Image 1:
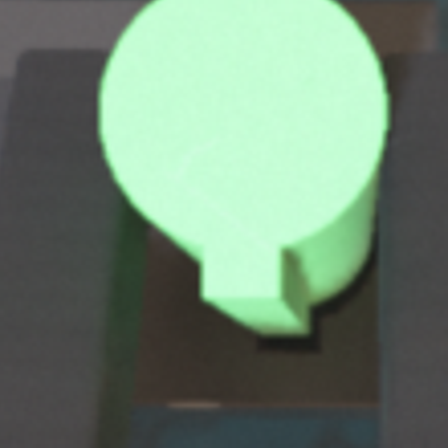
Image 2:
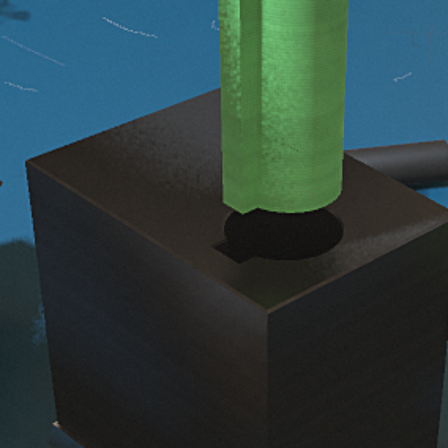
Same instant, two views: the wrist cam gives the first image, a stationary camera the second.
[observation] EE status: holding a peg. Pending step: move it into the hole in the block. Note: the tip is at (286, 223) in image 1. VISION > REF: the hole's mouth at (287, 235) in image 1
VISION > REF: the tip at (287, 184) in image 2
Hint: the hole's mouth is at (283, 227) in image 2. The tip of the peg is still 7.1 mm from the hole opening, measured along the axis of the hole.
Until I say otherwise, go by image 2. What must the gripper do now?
It's lined up and straight, so push it straight in.

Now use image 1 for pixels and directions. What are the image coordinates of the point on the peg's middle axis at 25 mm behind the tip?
(277, 199)

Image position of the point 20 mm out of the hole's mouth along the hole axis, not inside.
(281, 219)

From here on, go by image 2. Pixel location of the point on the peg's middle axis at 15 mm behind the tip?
(288, 89)

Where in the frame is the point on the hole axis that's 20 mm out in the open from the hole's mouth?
(284, 104)

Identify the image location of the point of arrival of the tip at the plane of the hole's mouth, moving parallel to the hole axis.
(286, 225)

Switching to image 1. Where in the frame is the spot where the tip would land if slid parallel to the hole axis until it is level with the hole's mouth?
(288, 228)
